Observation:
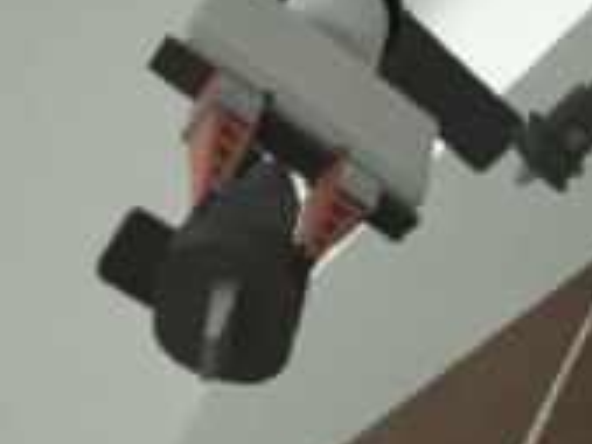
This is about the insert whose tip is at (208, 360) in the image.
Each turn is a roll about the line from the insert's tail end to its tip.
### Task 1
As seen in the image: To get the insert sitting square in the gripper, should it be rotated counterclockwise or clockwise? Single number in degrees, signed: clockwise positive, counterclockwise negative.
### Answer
25

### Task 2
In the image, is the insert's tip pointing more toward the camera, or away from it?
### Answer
toward

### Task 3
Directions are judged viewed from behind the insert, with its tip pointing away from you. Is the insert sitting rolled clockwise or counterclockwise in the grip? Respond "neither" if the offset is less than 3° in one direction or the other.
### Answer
clockwise

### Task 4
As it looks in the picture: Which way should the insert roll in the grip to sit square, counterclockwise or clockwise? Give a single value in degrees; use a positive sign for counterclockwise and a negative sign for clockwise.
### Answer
-25
